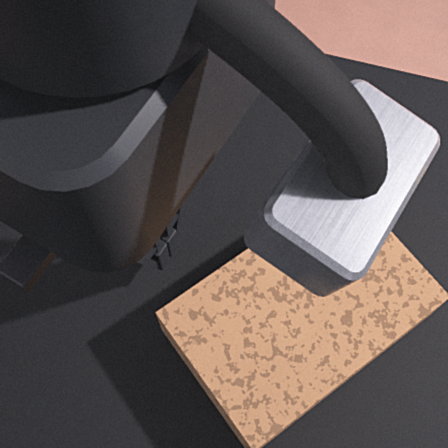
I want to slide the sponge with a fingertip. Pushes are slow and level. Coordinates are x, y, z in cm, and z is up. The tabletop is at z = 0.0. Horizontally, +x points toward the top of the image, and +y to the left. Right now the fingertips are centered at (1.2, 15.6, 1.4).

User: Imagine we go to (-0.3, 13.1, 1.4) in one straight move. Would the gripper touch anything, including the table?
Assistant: Yes.
